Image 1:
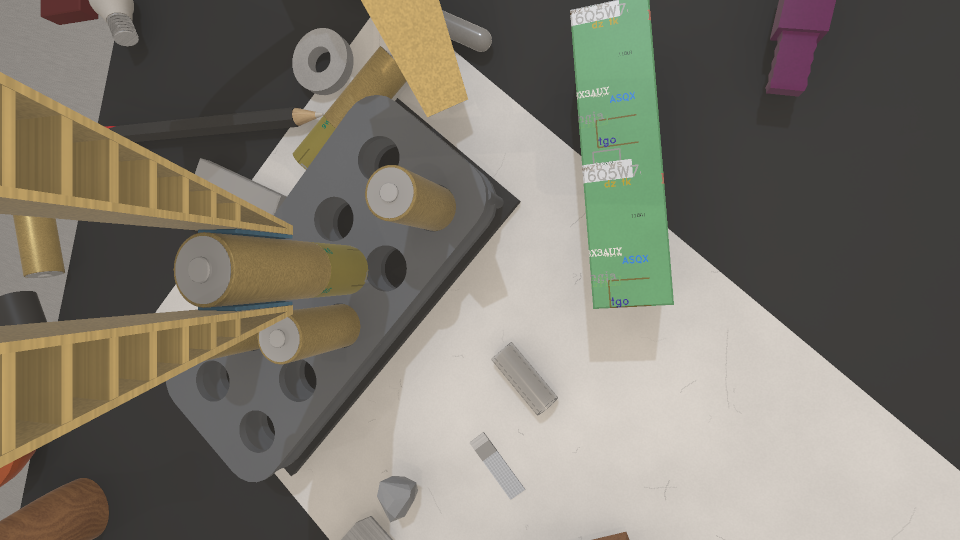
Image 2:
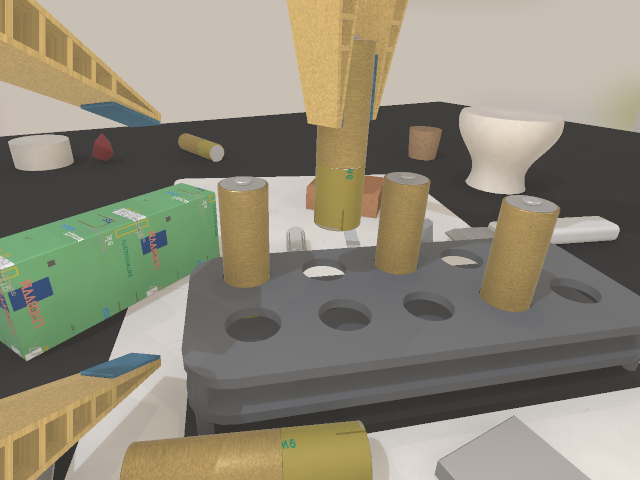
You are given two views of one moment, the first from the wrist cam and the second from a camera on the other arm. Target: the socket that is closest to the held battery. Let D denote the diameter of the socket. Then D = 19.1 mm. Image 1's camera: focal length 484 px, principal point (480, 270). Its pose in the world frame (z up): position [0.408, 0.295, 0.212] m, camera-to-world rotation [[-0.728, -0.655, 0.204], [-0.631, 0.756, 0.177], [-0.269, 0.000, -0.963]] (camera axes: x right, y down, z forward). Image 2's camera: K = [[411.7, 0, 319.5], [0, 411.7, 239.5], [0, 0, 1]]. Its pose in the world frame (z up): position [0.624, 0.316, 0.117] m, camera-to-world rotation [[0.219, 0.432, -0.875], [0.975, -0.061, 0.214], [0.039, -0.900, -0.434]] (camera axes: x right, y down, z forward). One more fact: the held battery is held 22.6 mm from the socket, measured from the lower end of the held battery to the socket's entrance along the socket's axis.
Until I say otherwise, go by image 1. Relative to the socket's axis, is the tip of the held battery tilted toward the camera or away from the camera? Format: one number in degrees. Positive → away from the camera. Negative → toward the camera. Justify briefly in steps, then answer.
If it were straight, the held battery would be seen about 31° from end-on
It's seen about 31° from end-on
Its rear end leans 31 - 31 = 0°
Final answer: 0

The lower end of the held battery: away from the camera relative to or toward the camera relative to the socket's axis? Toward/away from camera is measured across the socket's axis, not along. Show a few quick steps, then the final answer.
Image 1: tip at (346, 269), socket at (385, 268)
Image 2: tip at (336, 222), socket at (324, 269)
Let g be the gap along the axis, d the offset away from image 1's camera, and s the offset downward in image 1
s ≈ 0.6 mm
In image 1 it looks 14.2 mm out along the axis: 0.45 g + 0.89 d = 14.2
In image 2 it looks 18.6 mm out along the axis: 0.87 g - 0.28 d + 0.41 s = 18.6
Solving: g = 22.6 mm, d = 4.5 mm
Final answer: away
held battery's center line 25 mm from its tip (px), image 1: (304, 269)
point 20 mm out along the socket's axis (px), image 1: (361, 268)
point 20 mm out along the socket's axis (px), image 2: (326, 225)
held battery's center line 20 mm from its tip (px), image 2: (340, 173)
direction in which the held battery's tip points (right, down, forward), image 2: [-0.04, 0.90, 0.43]
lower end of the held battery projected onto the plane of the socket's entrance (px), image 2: (333, 272)
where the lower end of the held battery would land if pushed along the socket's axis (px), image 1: (375, 269)
